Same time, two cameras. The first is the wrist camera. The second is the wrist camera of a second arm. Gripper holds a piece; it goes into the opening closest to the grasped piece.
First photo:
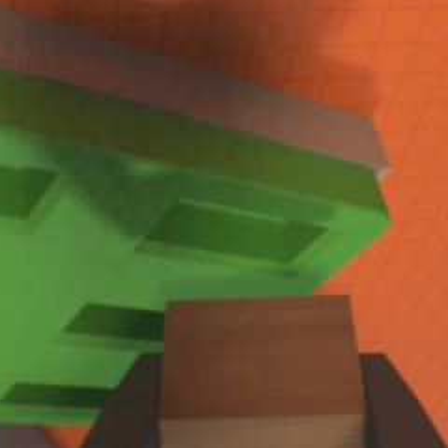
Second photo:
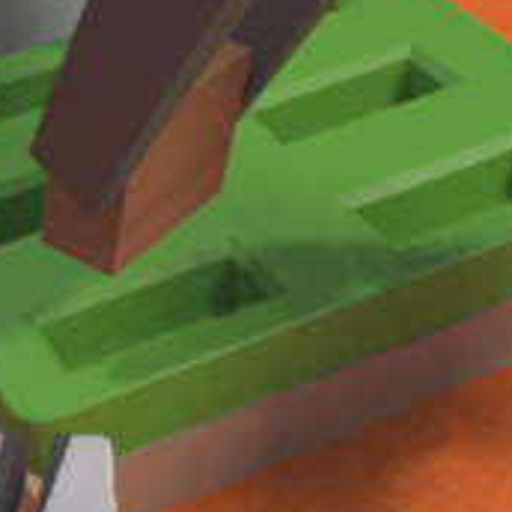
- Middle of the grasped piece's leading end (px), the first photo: [258, 319]
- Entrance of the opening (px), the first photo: [241, 241]
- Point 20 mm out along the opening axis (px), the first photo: [263, 334]
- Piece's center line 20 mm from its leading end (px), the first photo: [262, 415]
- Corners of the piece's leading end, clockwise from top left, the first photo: [166, 300], [349, 294], [346, 337], [172, 343]
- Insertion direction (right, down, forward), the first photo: [-0.18, -0.76, 0.62]
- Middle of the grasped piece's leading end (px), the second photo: [134, 215]
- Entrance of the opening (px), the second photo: [152, 303]
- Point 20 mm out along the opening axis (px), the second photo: [136, 197]
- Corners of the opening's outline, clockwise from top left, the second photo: [33, 317], [229, 244], [272, 290], [69, 367]
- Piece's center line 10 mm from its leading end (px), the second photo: [144, 157]
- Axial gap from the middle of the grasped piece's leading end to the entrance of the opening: 16.4 mm
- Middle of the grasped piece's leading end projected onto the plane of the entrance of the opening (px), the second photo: [148, 301]
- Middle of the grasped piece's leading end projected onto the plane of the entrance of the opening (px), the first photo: [240, 244]
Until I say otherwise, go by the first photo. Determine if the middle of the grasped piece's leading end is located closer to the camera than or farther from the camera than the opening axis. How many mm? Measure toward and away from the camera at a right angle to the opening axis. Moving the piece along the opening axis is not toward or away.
Farther, 1.0 mm
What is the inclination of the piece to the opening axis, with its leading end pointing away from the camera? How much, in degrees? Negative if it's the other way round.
14
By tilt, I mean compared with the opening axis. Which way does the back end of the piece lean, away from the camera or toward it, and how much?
Toward the camera, 14 degrees.
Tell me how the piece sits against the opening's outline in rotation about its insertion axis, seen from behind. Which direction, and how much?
Counterclockwise, 34 degrees
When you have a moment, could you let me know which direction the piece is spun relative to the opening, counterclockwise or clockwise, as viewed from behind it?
Counterclockwise
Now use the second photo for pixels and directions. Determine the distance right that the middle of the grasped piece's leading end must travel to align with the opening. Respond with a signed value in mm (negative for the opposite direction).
0.7
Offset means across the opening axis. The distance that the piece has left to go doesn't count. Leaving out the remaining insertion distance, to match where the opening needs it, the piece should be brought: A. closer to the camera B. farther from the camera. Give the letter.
A
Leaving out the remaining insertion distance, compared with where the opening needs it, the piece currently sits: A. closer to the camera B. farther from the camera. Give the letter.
B
